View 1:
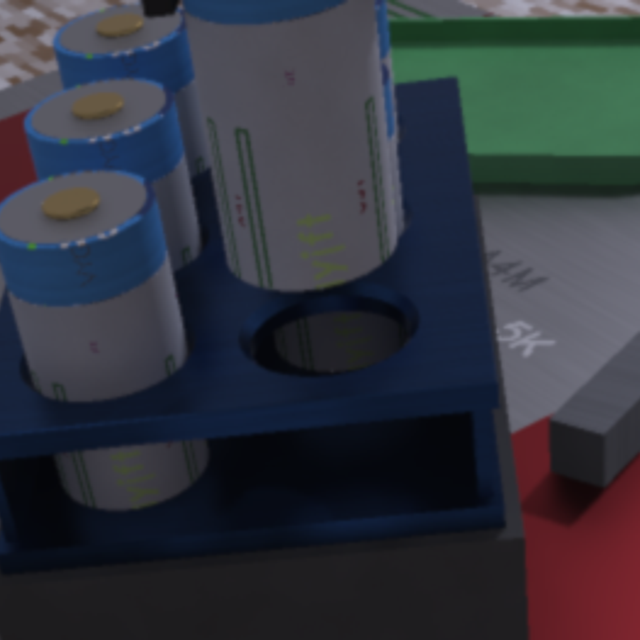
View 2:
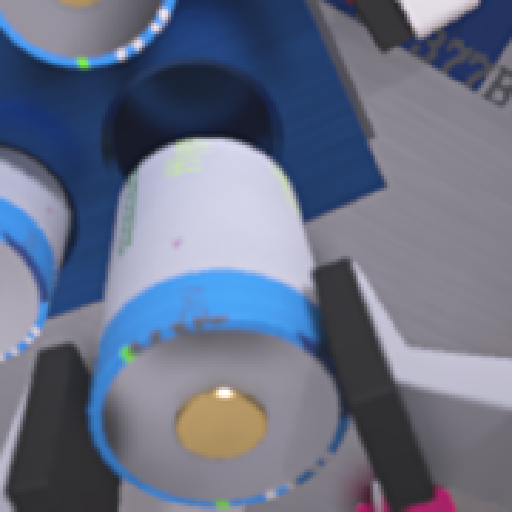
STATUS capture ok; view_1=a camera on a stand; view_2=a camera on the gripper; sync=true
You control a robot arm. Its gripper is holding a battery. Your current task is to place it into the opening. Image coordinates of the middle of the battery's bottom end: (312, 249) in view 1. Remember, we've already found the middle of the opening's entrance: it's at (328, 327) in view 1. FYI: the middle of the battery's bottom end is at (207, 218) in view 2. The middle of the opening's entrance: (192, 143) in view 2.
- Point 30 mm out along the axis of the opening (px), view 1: (310, 188)
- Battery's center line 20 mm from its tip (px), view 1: (298, 148)
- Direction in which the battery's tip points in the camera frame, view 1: [0.13, 0.72, 0.69]
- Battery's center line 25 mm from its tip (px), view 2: (211, 285)
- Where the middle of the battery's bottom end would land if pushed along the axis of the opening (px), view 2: (204, 174)
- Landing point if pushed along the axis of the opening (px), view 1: (325, 346)
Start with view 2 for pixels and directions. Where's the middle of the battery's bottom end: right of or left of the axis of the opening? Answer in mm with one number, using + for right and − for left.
2.1
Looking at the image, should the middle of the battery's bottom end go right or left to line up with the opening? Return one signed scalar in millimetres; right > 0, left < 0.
-2.1
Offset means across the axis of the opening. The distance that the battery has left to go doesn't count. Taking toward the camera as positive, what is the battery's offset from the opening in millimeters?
-7.1 mm
